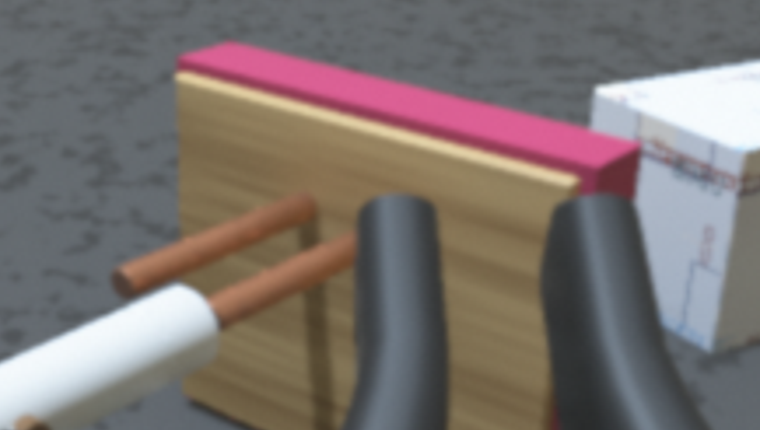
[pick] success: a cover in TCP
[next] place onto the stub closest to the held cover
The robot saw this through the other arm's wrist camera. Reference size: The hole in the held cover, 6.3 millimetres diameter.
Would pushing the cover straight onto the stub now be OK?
Yes. It's lined up and straight, so guide it straight on.
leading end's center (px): (189, 326)
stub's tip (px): (205, 318)
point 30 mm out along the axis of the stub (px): (66, 385)
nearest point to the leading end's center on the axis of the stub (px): (189, 326)
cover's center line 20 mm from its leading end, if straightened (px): (96, 371)
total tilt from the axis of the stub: 0°
